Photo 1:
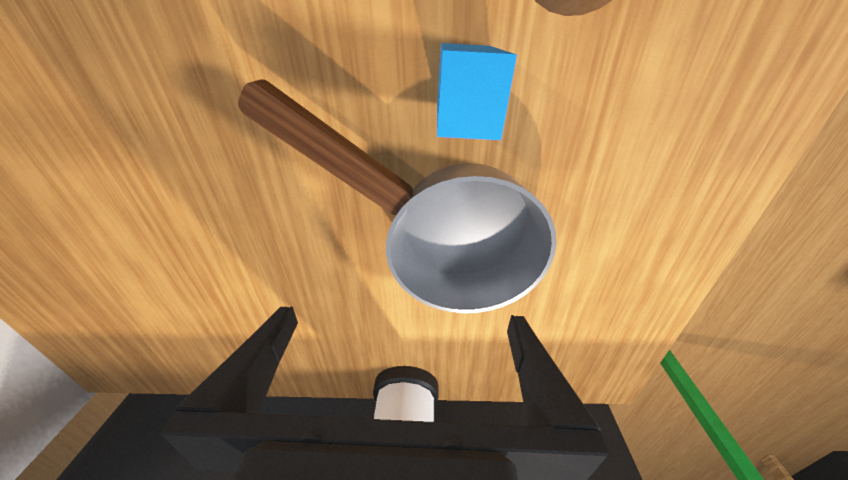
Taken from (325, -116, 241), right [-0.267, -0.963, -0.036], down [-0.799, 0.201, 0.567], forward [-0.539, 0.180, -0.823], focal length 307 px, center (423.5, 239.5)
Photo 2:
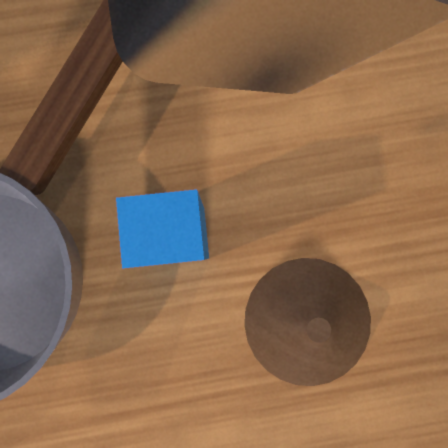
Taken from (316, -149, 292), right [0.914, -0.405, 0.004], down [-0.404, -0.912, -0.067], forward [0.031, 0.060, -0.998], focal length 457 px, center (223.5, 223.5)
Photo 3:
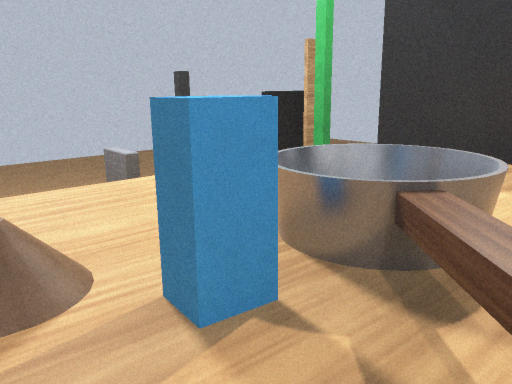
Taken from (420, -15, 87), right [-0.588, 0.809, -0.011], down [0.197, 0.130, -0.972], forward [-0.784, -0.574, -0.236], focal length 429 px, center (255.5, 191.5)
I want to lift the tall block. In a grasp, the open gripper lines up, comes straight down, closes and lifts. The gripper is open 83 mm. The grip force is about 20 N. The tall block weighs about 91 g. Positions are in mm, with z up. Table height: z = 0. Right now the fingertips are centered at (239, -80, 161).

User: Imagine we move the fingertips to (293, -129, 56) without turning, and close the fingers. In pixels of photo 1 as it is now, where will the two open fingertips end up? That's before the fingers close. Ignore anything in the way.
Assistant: (397, 88) and (549, 92)

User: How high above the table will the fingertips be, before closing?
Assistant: 56 mm

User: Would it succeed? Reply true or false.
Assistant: true

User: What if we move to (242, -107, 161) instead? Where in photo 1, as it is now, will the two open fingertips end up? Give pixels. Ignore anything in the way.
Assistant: (356, 296) and (583, 305)

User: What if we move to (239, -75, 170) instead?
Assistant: (272, 336) and (497, 346)
